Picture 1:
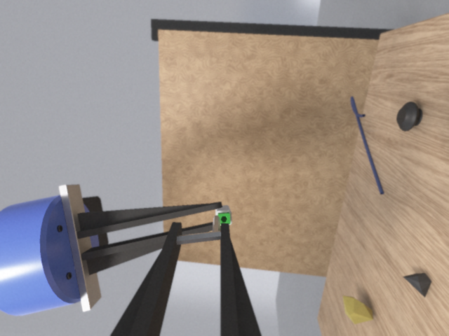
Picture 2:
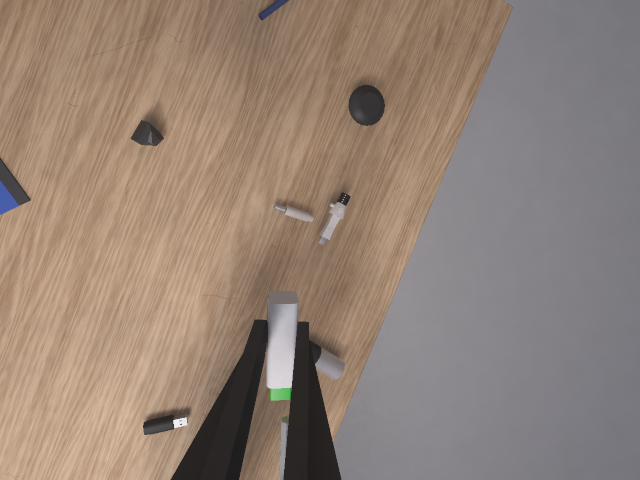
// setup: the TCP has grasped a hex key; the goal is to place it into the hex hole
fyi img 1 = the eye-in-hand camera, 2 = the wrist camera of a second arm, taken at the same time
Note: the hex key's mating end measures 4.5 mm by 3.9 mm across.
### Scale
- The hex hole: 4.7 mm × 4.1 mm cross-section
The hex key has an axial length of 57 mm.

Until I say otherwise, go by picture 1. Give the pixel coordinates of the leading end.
(216, 218)

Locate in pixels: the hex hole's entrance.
(224, 219)

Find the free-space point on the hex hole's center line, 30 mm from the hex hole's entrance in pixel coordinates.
(225, 227)

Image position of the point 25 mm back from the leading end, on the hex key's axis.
(216, 224)

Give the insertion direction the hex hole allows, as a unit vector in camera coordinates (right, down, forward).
[-0.03, 0.03, 1.00]

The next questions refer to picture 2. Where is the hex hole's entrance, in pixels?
(280, 393)

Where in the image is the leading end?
(286, 419)

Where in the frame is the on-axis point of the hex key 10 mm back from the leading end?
(285, 440)

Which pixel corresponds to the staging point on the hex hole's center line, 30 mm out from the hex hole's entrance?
(278, 455)

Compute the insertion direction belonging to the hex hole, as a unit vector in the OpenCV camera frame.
[0.05, -0.96, -0.26]

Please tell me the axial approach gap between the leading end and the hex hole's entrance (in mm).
8.1

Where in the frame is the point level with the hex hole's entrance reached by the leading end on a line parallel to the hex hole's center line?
(287, 401)

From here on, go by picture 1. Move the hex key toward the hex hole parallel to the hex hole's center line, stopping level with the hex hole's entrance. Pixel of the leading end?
(216, 216)

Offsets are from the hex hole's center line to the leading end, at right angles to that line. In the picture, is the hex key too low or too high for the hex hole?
It's too high in the picture.

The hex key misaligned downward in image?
No

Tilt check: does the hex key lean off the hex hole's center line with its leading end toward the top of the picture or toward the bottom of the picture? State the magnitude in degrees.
0°

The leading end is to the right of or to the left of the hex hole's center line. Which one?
Left

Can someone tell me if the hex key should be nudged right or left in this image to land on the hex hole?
It should be nudged right.

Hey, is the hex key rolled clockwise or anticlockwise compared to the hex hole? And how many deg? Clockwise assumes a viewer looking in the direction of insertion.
Hard to tell from this view: somewhere between 18° clockwise and 15° anticlockwise. I'd look again from closer, or from another side.
